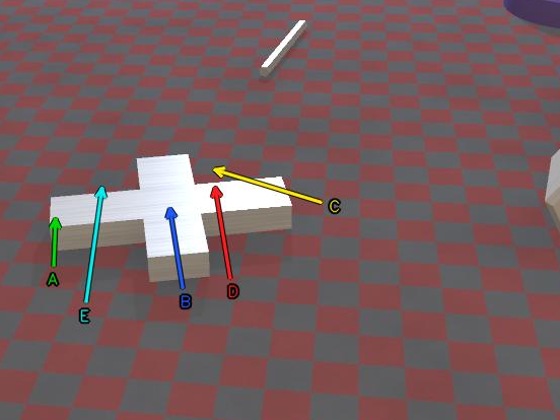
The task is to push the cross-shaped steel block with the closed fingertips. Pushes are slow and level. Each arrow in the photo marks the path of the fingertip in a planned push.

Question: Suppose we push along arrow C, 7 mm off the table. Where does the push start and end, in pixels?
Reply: From (320, 202) to (214, 169)

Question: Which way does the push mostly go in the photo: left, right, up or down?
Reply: left

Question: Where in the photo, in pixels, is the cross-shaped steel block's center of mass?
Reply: (170, 212)

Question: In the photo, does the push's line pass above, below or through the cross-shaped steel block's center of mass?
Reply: Above it

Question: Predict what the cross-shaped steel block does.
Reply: It slides, and turns counterclockwise by about 40° (seen from above).
